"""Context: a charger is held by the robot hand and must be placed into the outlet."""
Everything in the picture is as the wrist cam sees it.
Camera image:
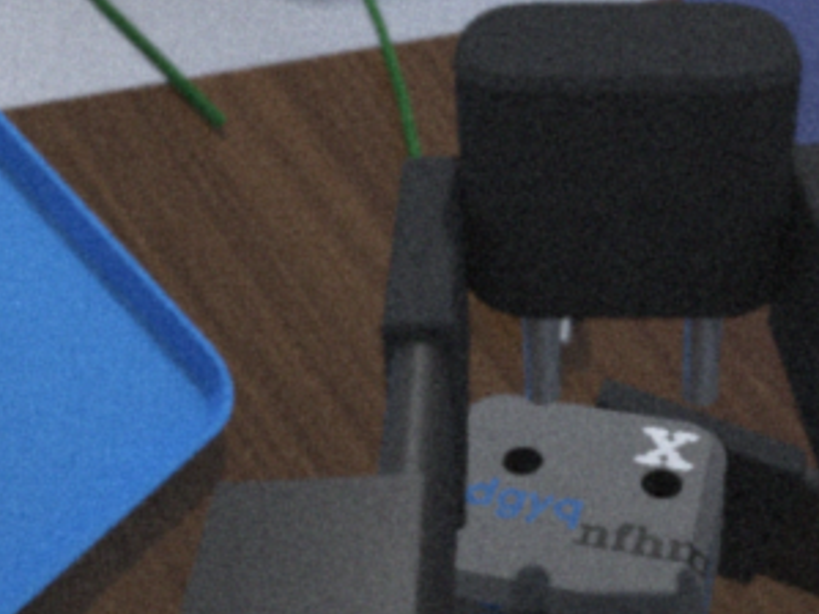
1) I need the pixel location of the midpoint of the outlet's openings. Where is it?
(591, 472)
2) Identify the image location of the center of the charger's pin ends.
(620, 397)
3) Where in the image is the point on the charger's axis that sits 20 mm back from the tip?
(623, 258)
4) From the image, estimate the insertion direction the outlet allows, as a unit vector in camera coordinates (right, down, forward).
[0.01, 0.88, 0.47]
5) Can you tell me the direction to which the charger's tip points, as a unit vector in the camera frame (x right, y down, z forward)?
[0.01, 0.88, 0.47]
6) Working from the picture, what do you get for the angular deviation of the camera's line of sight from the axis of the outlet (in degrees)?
47.2
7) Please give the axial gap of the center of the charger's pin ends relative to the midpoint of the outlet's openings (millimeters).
17.9
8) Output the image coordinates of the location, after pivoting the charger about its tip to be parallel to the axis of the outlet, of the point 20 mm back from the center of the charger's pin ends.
(623, 258)
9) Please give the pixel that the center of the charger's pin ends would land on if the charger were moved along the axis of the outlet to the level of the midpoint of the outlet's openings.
(619, 506)
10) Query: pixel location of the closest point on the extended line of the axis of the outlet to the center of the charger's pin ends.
(591, 364)
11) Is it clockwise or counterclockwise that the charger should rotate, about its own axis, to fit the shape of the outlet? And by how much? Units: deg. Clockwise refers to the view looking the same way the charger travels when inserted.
12.8° clockwise
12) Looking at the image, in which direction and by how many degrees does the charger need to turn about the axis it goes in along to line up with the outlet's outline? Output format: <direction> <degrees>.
clockwise 12.8
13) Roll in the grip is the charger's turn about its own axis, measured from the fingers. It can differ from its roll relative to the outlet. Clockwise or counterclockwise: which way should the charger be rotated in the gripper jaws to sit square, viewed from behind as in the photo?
Counterclockwise
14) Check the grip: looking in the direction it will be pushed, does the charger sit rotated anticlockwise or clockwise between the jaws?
It sits rotated clockwise between the jaws.
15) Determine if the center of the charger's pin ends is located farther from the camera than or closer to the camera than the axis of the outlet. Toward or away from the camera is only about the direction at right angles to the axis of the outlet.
closer
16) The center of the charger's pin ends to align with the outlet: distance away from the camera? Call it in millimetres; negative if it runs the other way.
6.2
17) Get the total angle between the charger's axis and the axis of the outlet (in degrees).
0.0
